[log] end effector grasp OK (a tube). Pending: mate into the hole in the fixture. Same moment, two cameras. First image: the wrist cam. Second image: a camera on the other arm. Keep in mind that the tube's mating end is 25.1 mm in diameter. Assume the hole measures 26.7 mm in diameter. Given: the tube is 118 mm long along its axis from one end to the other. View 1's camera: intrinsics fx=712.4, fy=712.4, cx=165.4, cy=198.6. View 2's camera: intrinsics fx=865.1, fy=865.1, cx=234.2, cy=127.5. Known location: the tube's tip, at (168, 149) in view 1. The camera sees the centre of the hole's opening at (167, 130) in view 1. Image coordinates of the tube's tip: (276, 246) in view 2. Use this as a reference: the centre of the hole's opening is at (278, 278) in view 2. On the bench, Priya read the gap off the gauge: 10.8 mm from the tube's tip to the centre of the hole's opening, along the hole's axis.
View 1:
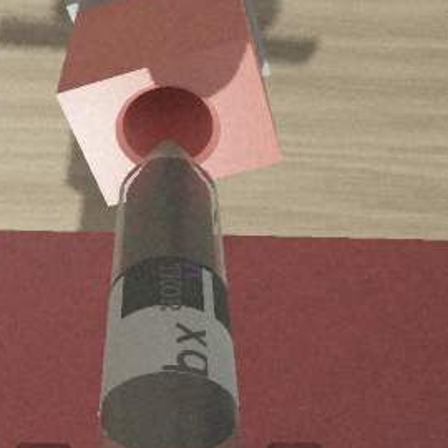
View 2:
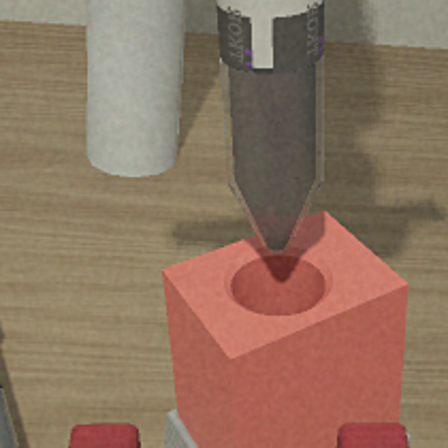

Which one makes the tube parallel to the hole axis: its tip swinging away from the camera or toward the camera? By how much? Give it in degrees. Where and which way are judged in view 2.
0°
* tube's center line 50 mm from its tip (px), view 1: (168, 272)
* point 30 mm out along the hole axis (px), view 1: (168, 192)
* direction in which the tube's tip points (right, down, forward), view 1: [0.00, -0.60, 0.80]
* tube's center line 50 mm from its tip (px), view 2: (272, 83)
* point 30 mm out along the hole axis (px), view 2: (275, 189)
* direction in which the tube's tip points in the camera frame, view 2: [0.05, 0.87, 0.49]
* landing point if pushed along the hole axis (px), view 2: (277, 277)
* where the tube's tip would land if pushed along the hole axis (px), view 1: (167, 129)
